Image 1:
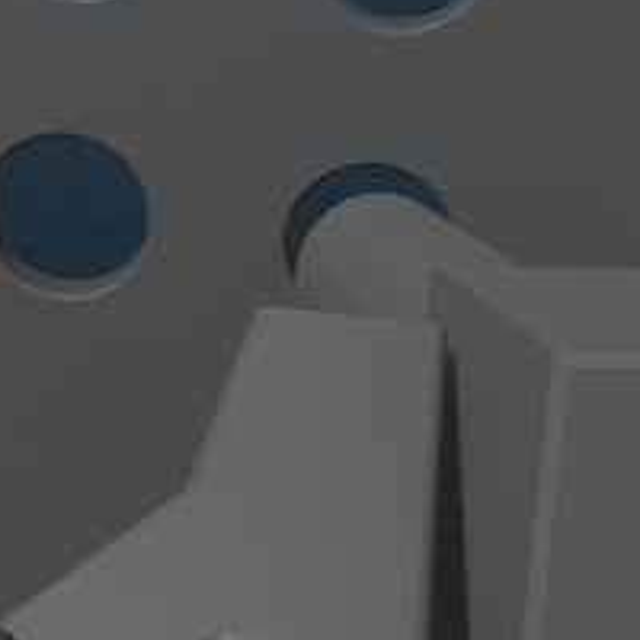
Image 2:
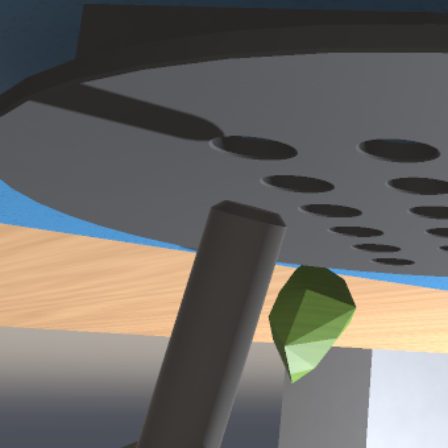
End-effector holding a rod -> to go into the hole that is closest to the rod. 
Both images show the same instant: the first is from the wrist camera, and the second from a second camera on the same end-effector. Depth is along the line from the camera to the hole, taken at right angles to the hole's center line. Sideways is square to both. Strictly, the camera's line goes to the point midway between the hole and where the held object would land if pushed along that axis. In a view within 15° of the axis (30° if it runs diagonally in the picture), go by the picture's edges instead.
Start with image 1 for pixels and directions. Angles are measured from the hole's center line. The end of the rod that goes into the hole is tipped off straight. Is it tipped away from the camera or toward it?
away

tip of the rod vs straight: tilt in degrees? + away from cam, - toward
+8°

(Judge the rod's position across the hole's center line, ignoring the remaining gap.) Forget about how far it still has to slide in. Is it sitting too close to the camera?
Yes

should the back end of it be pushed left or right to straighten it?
left

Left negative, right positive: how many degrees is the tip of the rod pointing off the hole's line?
-16°
